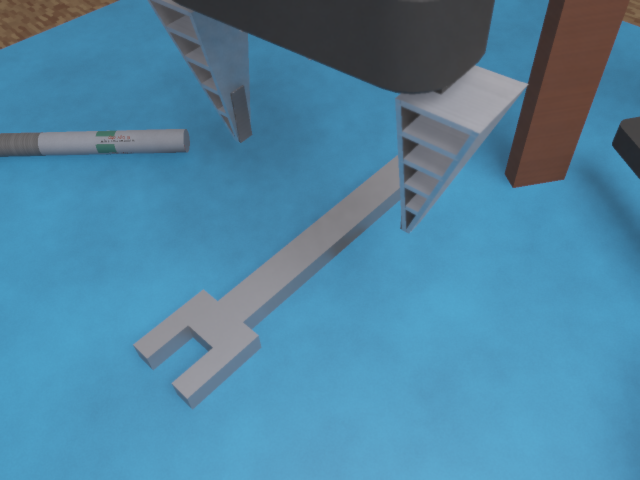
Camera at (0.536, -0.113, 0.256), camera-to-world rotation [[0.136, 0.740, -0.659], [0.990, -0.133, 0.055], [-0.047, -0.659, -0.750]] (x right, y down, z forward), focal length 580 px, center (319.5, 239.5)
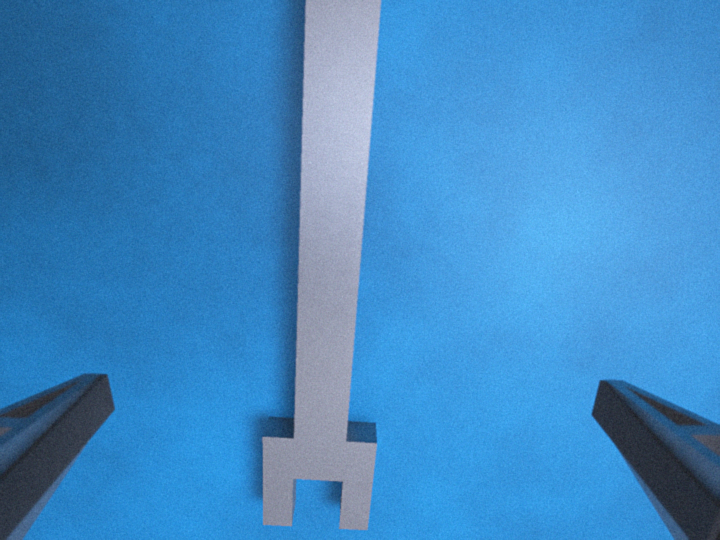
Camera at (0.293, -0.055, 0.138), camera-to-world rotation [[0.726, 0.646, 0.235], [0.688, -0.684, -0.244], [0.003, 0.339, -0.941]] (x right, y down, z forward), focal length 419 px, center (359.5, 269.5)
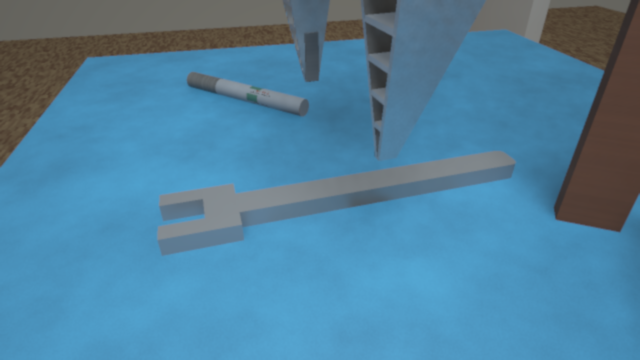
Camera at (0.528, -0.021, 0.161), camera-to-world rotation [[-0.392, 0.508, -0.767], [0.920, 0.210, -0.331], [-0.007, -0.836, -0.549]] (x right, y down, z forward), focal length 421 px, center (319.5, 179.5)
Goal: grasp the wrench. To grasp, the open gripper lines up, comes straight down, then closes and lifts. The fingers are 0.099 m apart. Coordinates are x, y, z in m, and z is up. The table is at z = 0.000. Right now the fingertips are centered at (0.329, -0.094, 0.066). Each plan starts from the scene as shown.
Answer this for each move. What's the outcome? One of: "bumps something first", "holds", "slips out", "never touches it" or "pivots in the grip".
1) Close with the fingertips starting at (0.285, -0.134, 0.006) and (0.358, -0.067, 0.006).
holds
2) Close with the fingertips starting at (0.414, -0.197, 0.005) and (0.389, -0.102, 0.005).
slips out
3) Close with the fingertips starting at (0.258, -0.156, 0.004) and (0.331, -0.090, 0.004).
holds
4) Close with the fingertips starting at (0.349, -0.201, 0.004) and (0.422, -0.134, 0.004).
pivots in the grip
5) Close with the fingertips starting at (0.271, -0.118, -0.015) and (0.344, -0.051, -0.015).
bumps something first
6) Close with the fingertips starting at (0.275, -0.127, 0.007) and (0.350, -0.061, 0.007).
holds
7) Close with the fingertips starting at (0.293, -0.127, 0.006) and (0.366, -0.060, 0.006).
holds
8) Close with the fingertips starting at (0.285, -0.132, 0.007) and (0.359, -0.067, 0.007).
holds
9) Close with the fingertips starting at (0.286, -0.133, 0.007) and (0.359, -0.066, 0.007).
holds
